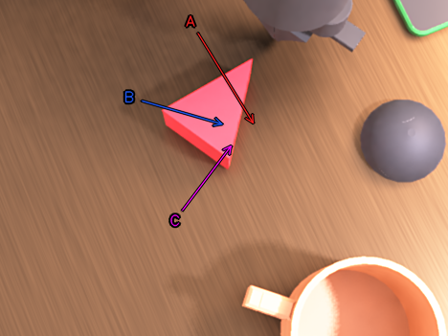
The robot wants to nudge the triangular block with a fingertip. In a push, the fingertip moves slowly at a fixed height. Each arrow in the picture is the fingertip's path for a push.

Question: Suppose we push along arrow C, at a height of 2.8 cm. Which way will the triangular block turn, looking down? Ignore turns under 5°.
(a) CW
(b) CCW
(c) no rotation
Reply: b

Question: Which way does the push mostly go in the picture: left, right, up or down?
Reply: up

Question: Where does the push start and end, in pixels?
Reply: From (182, 210) to (230, 146)
